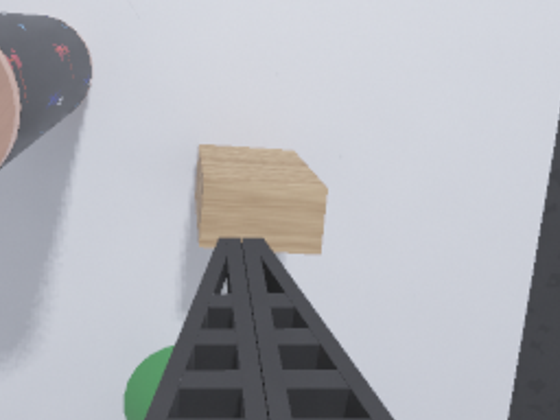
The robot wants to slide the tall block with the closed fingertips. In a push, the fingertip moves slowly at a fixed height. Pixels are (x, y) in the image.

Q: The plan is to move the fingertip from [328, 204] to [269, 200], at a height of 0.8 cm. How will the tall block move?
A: It slides, and turns clockwise by about 20° (seen from above).
